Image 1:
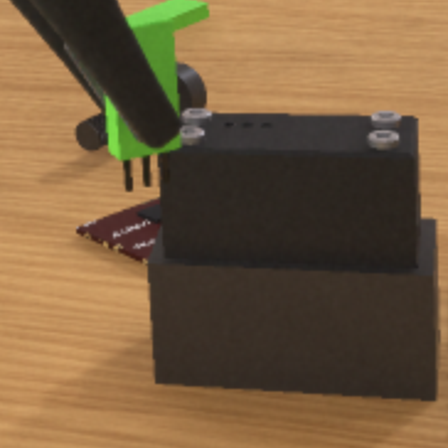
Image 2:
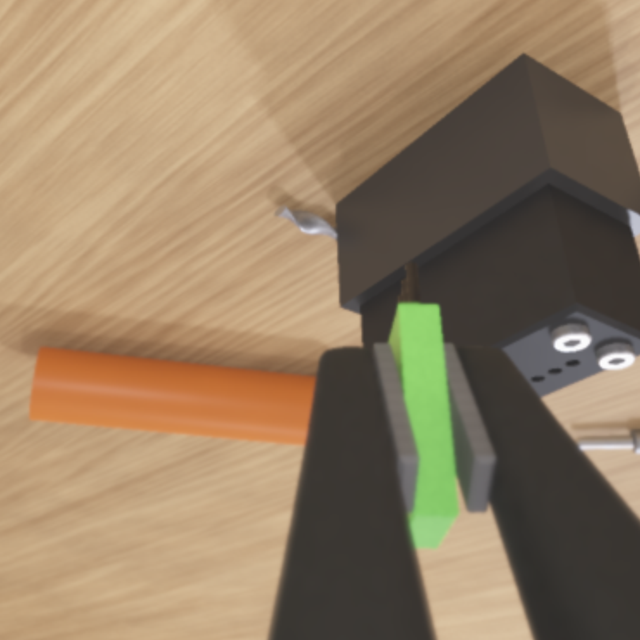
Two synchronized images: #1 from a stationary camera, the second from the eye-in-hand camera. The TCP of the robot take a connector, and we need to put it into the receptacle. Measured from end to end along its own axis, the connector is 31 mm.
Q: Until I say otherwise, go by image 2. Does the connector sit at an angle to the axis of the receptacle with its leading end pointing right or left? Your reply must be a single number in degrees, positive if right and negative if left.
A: 1
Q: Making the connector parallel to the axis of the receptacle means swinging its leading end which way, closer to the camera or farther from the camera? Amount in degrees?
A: 1° closer
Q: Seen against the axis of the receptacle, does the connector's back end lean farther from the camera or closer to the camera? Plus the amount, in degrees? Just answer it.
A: 1° closer
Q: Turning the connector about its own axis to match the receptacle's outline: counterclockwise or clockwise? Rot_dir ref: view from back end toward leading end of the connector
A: Clockwise
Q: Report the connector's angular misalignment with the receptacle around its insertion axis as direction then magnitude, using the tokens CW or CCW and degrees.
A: CCW 34
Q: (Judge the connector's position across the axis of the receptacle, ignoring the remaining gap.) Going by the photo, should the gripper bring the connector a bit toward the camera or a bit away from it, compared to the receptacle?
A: A bit away from the camera, 41.1 mm.
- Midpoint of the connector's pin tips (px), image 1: [147, 185]
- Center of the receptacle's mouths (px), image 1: [247, 124]
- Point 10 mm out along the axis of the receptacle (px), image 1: [244, 75]
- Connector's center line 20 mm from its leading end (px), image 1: [140, 78]
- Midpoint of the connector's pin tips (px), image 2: [407, 281]
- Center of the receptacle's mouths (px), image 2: [554, 371]
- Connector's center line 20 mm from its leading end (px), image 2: [418, 435]
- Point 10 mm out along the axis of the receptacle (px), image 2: [567, 430]
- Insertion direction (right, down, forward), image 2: [0.02, -0.82, 0.57]
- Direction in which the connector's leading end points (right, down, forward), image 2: [0.04, -0.81, 0.58]
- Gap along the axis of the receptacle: 4.8 mm
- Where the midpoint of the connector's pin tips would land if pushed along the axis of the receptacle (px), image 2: [404, 249]
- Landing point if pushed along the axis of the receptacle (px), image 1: [149, 211]
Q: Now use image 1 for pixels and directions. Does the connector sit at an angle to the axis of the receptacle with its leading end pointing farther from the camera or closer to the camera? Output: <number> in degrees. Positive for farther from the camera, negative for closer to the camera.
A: 2
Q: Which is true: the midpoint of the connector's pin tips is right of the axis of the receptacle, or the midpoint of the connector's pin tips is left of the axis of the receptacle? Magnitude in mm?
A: 18.4 mm left
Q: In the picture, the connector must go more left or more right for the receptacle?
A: More right
